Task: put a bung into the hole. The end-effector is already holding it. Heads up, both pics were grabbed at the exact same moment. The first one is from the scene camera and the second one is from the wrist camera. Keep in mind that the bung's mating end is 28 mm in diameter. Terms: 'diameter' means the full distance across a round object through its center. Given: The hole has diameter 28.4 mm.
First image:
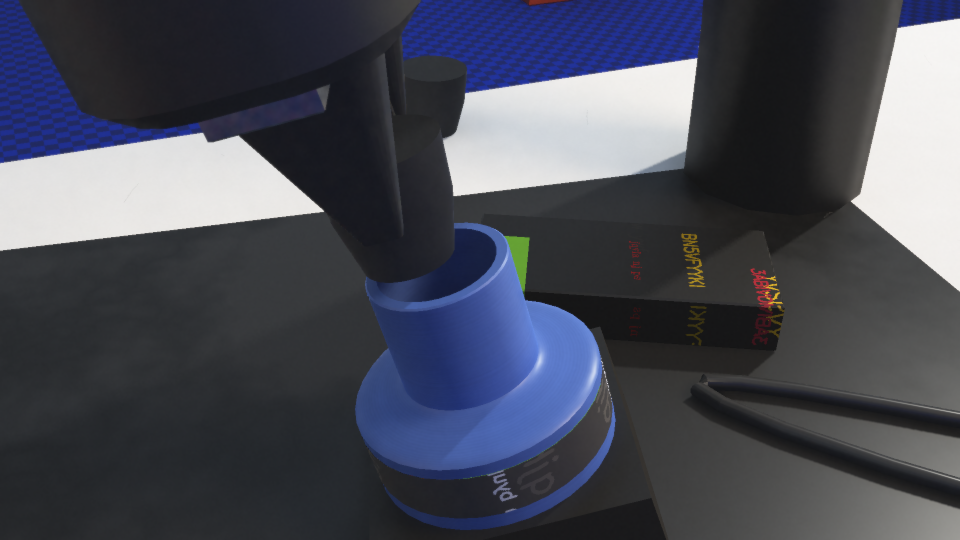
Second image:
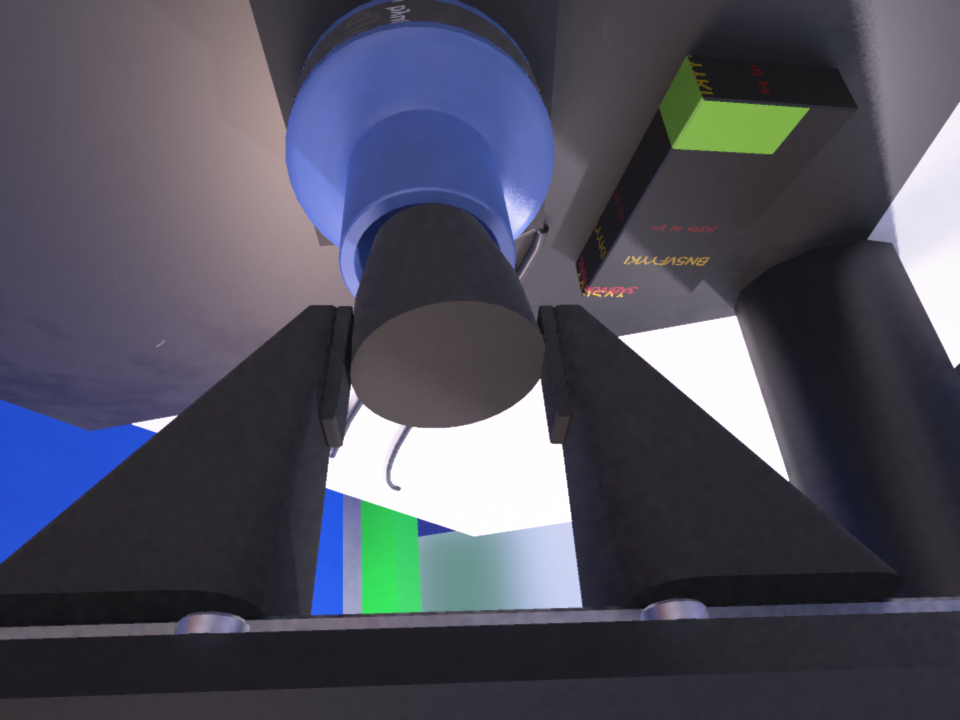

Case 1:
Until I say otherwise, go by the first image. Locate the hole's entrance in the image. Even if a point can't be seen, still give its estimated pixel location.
(436, 263)
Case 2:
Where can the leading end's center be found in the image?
(409, 257)
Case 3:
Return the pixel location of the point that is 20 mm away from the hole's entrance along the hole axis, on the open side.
(410, 189)
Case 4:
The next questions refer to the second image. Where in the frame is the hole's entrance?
(428, 266)
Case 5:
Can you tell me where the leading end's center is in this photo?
(431, 253)
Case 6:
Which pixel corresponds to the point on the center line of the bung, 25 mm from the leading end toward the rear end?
(448, 356)
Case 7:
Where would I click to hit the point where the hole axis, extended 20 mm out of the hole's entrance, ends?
(433, 341)
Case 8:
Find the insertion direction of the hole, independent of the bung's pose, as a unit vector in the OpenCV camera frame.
[-0.09, -0.75, 0.66]
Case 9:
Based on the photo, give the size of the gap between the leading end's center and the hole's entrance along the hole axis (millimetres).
3.1 mm
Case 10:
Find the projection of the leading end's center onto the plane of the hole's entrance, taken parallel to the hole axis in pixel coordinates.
(430, 243)
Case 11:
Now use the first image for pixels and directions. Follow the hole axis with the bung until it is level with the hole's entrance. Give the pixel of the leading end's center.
(413, 268)
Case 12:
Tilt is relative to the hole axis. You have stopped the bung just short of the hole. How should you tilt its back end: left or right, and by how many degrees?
Left, 2°
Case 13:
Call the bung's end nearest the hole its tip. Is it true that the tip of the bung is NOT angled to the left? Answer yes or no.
no
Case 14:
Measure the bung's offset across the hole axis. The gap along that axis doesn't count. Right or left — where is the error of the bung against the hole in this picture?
Left
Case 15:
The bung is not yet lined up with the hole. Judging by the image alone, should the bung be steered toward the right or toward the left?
Toward the right
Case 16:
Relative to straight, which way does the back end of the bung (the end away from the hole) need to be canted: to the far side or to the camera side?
Camera side
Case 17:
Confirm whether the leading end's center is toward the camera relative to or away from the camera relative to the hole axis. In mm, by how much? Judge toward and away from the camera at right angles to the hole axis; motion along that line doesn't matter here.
away, 1.6 mm
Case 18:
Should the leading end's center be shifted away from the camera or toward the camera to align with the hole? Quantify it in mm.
toward, 1.6 mm
